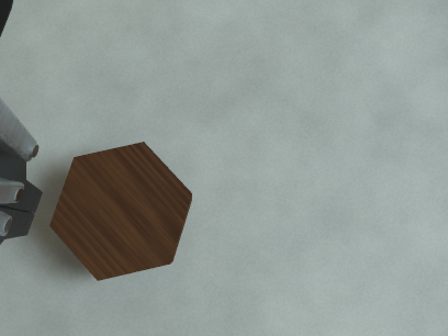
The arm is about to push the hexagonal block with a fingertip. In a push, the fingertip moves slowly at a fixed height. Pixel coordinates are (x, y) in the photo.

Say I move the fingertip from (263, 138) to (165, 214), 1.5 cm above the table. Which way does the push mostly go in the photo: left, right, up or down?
left

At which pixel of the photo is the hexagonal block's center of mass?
(126, 212)

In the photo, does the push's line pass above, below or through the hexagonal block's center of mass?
Below it

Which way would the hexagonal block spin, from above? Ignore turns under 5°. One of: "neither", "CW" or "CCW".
CW
